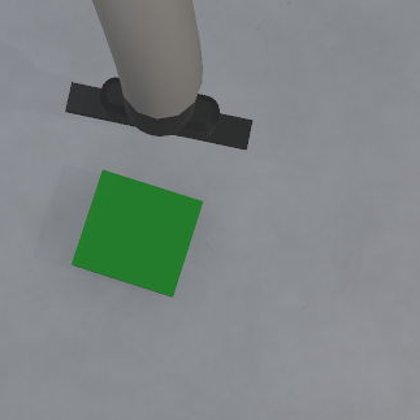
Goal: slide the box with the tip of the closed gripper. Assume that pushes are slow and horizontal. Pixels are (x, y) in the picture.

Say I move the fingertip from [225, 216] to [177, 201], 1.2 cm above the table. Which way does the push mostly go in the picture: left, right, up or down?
left

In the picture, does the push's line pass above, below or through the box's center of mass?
Above it

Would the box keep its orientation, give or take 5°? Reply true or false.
false
